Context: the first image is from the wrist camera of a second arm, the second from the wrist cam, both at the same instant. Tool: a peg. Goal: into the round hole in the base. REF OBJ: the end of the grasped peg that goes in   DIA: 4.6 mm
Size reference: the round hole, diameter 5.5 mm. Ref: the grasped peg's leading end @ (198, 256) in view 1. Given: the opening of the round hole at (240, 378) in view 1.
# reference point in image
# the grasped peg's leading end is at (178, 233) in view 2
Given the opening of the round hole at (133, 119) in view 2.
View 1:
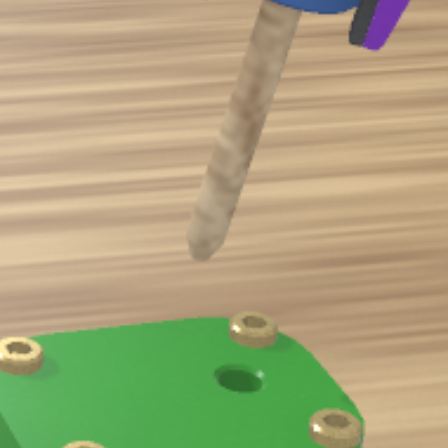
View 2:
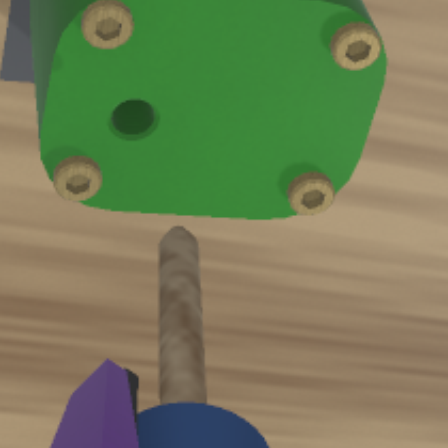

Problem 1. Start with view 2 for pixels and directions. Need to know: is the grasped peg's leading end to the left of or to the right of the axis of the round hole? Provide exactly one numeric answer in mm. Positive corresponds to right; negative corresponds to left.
2.6
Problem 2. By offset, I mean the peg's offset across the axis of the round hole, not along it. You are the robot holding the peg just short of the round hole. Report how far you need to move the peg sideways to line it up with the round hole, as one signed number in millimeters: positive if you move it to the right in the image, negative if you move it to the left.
-2.6 mm
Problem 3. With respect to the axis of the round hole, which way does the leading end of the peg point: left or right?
Right
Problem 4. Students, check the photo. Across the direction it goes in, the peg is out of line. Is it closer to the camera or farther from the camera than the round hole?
Farther
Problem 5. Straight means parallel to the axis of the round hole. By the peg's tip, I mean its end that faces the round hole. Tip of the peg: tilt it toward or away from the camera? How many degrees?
Toward, 8°
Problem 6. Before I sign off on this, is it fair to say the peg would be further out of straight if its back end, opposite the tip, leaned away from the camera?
No
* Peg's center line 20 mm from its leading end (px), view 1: (247, 110)
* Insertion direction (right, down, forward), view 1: [-0.10, 0.91, 0.40]
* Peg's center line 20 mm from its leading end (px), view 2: (181, 346)
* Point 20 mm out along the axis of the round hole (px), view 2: (154, 227)
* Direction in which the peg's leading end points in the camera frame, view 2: [0.00, -0.39, 0.92]
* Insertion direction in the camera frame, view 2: [-0.12, -0.49, 0.87]
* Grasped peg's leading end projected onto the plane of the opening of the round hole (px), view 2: (162, 159)
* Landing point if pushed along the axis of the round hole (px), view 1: (185, 357)
